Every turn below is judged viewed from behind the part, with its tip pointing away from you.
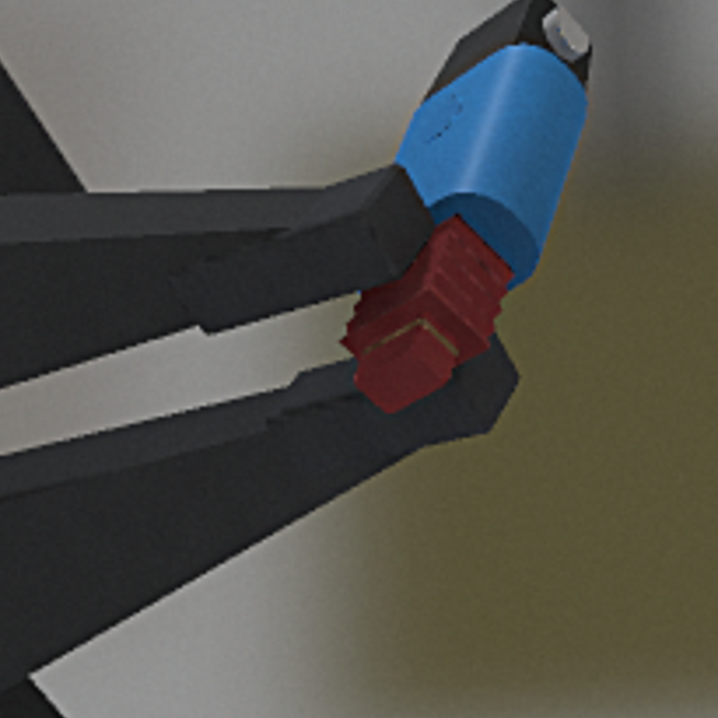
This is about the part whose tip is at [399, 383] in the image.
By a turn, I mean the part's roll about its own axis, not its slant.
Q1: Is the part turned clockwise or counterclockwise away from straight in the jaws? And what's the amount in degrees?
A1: clockwise, 12°
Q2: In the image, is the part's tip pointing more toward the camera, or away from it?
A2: toward
